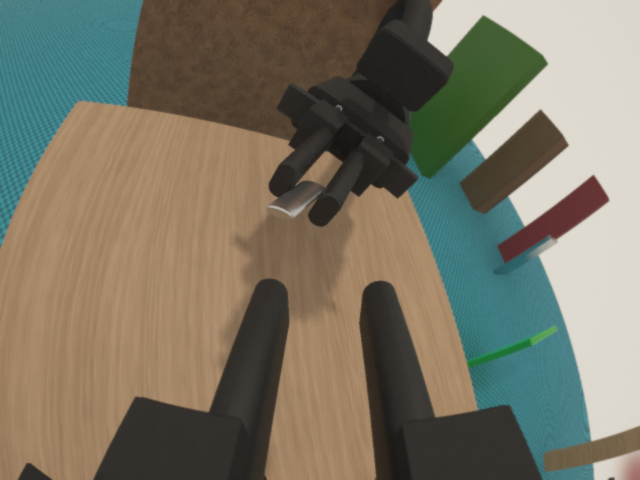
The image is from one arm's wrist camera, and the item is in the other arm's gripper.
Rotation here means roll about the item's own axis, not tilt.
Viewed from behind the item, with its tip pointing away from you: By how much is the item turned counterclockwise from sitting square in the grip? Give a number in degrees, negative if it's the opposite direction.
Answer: -30
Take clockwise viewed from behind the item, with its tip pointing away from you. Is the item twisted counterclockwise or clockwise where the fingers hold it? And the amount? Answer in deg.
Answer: 30 degrees clockwise
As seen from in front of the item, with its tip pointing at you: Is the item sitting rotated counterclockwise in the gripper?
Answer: Yes
